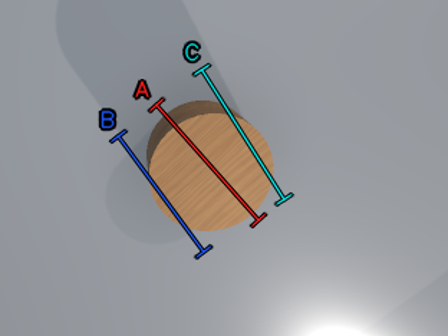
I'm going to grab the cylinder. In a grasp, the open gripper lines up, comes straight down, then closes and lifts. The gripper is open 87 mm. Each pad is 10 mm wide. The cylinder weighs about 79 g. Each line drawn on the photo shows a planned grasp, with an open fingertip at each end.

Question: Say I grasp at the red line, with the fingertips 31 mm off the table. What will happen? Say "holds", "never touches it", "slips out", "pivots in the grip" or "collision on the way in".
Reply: holds
